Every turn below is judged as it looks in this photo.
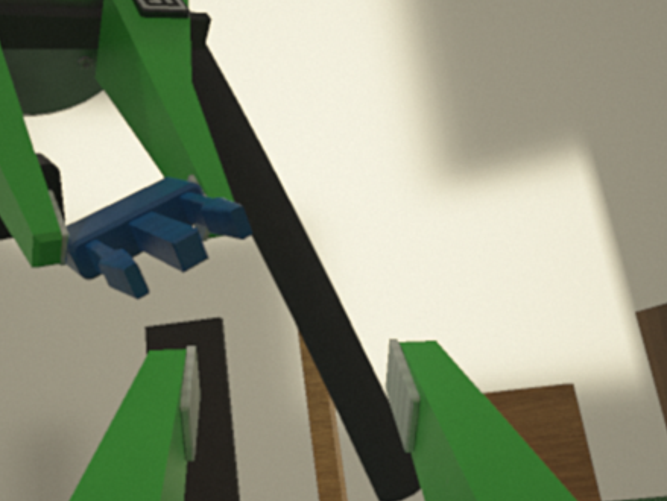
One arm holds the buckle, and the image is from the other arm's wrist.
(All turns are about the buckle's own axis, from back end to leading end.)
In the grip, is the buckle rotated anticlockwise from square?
Yes
